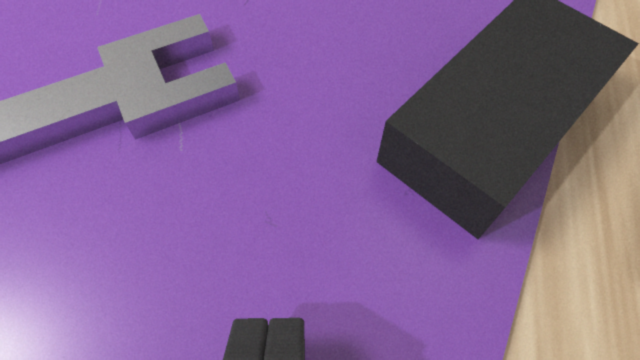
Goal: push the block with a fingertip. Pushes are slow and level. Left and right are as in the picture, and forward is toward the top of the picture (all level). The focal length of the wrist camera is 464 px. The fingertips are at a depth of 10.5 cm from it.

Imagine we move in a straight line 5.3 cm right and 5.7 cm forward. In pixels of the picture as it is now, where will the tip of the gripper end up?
(464, 131)

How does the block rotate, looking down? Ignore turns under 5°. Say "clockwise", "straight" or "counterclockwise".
straight
